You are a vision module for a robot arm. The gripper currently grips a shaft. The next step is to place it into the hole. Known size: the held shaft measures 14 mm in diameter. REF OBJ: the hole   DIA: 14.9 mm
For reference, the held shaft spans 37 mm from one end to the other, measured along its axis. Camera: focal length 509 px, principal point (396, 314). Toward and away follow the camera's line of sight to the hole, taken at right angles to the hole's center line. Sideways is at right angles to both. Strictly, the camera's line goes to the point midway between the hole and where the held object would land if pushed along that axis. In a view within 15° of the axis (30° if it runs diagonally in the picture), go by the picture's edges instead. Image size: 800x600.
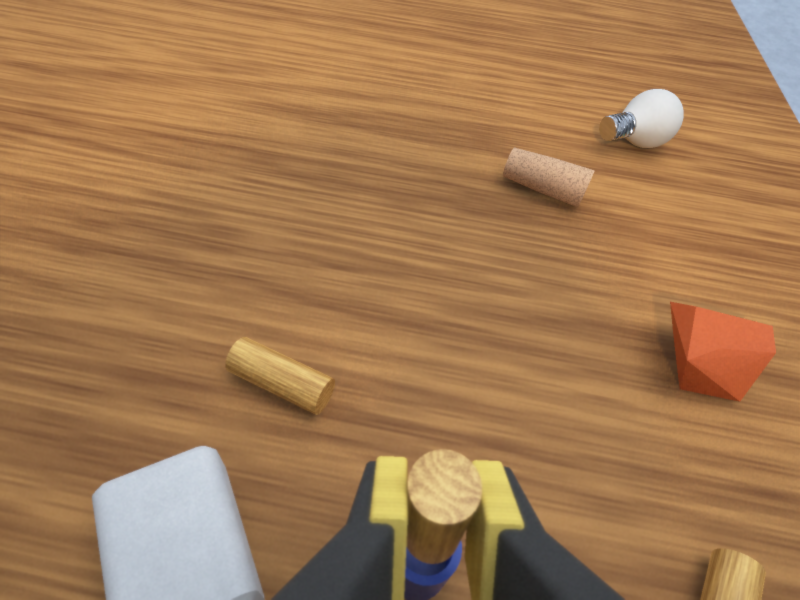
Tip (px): (431, 532)
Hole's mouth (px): (425, 544)
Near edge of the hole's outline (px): (413, 571)
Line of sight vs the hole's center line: 15°
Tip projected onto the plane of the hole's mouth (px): (425, 544)
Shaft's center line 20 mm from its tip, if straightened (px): (442, 508)
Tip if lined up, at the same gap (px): (431, 533)
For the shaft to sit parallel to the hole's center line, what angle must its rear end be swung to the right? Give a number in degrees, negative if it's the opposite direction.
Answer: 2
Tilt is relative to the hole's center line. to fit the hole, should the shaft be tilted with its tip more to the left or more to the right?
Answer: left
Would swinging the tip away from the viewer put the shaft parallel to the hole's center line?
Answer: No
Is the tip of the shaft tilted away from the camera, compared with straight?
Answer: Yes
